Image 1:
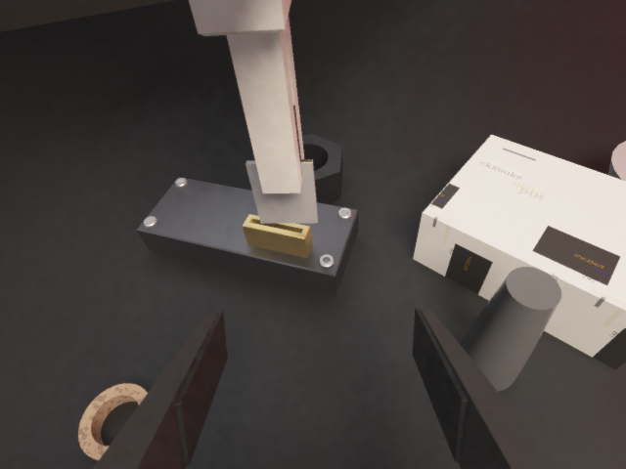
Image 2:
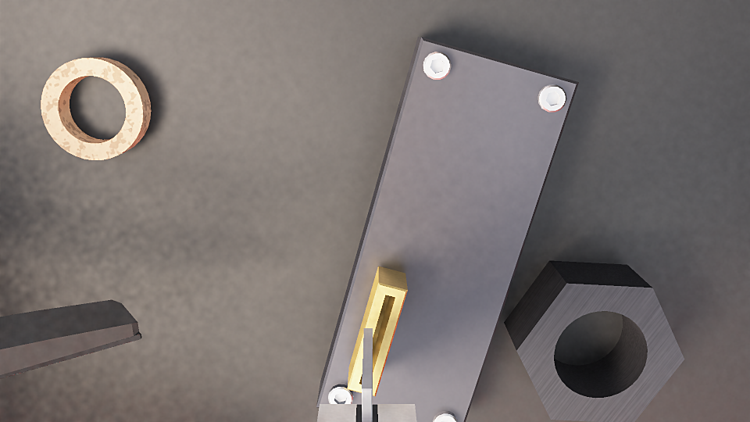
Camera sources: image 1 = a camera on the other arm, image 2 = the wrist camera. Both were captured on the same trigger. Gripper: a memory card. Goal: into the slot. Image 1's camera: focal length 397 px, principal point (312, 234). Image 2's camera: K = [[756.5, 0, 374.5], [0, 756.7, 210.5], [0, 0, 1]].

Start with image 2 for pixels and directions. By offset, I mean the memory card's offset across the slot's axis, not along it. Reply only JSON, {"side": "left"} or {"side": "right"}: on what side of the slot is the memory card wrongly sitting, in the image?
{"side": "left"}
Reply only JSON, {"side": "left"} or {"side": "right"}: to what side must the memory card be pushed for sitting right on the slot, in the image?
{"side": "right"}
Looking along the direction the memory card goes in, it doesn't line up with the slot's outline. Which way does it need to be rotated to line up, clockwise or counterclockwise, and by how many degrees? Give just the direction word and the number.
clockwise 16
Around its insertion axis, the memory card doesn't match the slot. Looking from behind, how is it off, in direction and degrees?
Counter-clockwise by 16°
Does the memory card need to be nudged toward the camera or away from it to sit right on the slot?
Toward it
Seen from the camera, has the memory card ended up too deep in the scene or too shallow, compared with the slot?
Too deep
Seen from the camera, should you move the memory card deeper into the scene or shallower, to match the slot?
Shallower
